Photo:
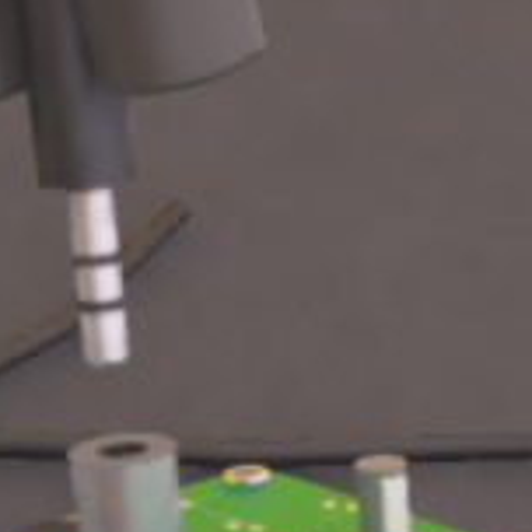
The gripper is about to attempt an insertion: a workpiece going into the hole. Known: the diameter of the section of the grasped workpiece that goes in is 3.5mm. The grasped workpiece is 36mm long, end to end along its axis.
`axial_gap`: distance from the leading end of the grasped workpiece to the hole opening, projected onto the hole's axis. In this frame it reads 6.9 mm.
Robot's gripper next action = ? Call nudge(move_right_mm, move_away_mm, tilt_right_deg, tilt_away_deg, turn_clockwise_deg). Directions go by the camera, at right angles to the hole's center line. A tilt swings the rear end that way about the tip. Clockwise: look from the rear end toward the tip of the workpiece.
nudge(0.4, -0.3, -1, -2, 0)
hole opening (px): (122, 450)
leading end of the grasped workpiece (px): (107, 363)
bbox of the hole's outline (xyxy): [95, 442, 149, 458]
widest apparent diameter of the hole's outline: 54 px
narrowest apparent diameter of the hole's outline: 16 px
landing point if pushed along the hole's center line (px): (117, 449)
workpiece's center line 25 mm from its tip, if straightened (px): (63, 38)
